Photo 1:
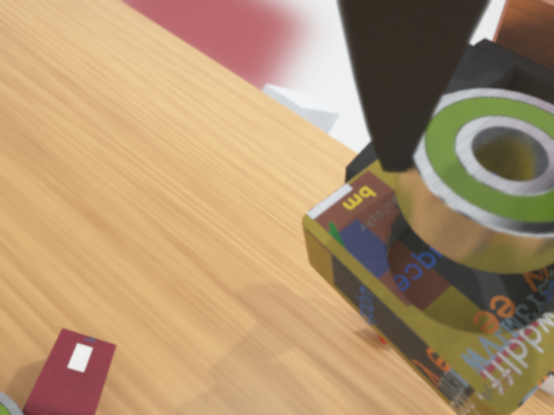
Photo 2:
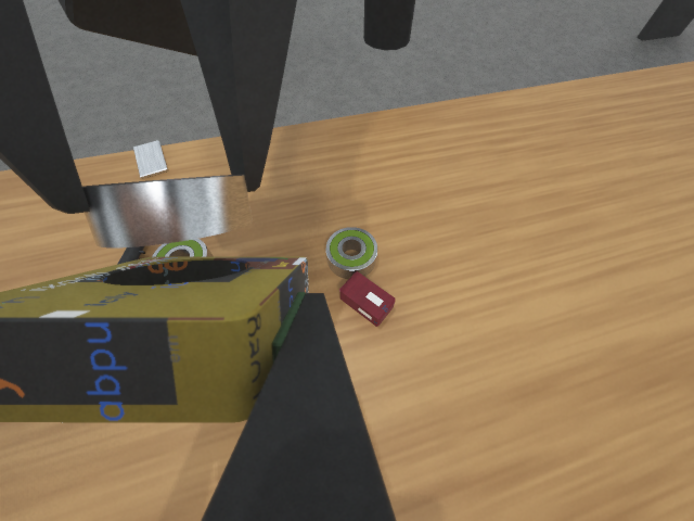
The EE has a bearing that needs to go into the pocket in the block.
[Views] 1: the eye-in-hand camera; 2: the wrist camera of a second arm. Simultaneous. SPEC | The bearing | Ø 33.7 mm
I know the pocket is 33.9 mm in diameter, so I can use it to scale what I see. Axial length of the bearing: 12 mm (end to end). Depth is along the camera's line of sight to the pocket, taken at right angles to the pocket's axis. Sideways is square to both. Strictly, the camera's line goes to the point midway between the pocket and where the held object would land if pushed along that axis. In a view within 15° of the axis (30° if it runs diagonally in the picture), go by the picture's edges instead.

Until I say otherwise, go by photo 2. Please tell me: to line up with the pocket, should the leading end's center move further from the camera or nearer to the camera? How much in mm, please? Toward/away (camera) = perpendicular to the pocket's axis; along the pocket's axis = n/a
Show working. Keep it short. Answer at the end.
Photo 2: leading end at (182, 229), pocket at (183, 269)
Photo 1: leading end at (483, 195), pocket at (471, 251)
Let g be the gap along the axis, d the offset away from photo 2's camera, and s the offset to the right in photo 2
s ≈ 0.9 mm
In photo 2 it looks 9.7 mm out along the axis: 0.98 g + 0.18 d = 9.7
In photo 1 it looks 10.9 mm out along the axis: 0.52 g - 0.84 d - 0.15 s = 10.9
Solving: g = 11.1 mm, d = -6.3 mm
Answer: further, 6.3 mm
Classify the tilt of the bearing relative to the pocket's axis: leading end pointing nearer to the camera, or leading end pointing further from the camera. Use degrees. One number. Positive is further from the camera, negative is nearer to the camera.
4
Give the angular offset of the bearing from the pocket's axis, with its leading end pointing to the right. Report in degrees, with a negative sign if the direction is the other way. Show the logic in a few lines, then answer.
Leading end at (182, 229)
10 mm back along its center line: (171, 188)
If it were straight, that would be at (178, 188)
The difference has a component of 6.3 px to the left
At about 4.85 px/mm, that's 6.3 / 4.85 = 1.3 mm
Its back end leans asin(1.3 / 10) = 7° that way, so its leading end points to the right
Answer: 7
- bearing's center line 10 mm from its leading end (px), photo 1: (504, 160)
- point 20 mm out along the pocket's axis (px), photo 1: (495, 194)
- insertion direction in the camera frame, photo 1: [0.15, 0.56, 0.82]
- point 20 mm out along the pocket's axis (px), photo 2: (174, 193)
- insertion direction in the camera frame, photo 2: [0.00, 0.98, 0.19]
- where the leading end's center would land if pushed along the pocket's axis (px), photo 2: (187, 273)
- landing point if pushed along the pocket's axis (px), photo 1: (472, 225)
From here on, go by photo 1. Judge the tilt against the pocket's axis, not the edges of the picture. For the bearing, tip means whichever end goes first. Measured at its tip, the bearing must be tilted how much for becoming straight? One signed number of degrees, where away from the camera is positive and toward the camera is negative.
+5°
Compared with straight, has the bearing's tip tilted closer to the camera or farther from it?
Closer to the camera.
